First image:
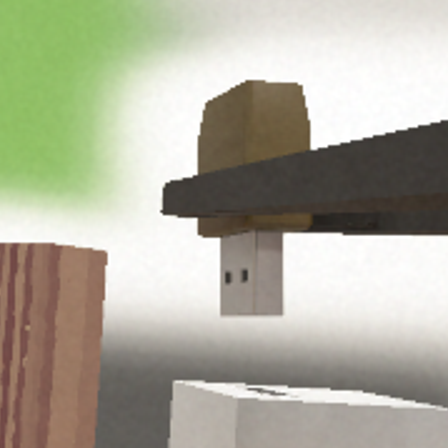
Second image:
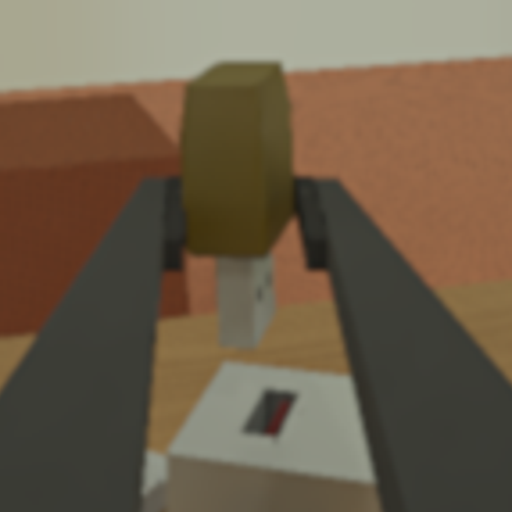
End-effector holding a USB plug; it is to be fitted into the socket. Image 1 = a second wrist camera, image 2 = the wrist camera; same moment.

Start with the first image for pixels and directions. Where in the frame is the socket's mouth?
[264, 391]

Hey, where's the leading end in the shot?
[250, 316]

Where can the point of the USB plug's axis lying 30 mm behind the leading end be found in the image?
[251, 109]

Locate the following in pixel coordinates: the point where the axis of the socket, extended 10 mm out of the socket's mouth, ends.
[268, 321]

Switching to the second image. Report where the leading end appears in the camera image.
[248, 330]

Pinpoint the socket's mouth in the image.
[270, 412]

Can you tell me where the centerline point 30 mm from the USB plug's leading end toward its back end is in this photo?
[236, 91]

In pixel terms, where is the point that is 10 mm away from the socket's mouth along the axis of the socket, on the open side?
[270, 336]

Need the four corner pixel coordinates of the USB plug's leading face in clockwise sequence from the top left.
[242, 311], [276, 313], [255, 350], [218, 348]

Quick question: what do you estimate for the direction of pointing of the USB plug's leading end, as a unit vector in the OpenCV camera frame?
[0.05, 0.99, 0.13]

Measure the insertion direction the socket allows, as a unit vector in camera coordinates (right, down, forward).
[0.01, 0.99, 0.17]

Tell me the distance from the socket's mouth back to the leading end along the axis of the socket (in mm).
10.6 mm

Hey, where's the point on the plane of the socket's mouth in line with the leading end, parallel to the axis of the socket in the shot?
[249, 409]

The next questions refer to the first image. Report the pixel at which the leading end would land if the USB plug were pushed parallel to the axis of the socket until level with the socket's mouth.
[246, 390]

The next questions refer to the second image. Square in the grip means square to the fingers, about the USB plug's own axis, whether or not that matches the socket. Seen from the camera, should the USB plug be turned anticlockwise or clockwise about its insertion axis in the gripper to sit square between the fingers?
Anticlockwise

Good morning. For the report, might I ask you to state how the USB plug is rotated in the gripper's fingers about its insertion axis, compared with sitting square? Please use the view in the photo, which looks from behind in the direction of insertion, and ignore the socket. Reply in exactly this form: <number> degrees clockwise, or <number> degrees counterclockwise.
15 degrees clockwise

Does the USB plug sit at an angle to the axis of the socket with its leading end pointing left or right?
Right

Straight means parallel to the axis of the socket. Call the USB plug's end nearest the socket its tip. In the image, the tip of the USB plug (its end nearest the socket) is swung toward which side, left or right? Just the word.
right

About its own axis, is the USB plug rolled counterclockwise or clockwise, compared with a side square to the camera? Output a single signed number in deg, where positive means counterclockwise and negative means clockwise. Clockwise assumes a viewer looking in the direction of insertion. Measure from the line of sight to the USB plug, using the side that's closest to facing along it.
-14

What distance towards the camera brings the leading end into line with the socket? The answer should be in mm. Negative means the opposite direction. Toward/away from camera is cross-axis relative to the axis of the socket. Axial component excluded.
0.7

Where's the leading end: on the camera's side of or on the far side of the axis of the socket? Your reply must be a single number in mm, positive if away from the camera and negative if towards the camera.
0.7

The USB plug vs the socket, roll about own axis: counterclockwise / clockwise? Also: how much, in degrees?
Counterclockwise, 2 deg

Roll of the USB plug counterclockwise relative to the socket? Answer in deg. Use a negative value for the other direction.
2

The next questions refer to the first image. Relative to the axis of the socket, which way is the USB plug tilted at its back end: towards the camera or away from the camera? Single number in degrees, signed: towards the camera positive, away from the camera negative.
0
